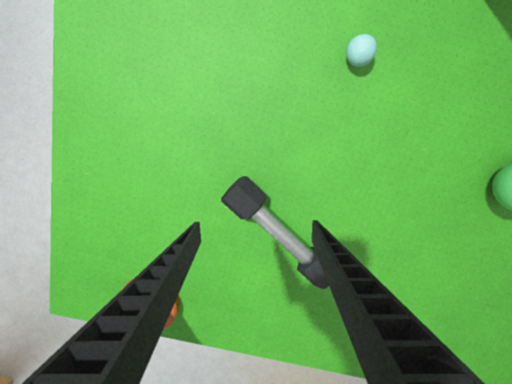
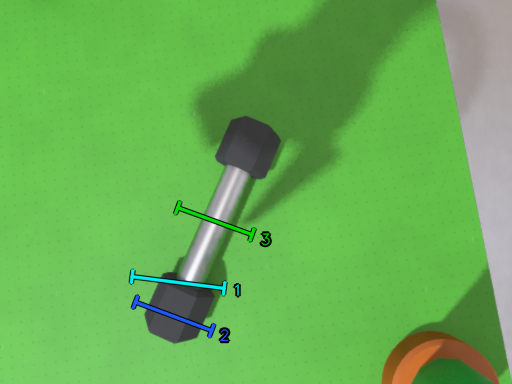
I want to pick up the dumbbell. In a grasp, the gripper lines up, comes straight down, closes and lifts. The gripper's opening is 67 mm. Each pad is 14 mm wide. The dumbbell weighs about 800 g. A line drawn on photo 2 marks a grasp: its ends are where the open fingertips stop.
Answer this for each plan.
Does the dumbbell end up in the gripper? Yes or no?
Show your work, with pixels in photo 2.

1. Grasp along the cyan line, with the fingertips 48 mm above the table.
Open fingertips: [132, 276] and [224, 288]
Way in: clear.
Between the pads: nothing. They close 8 mm short of it.
Answer: No
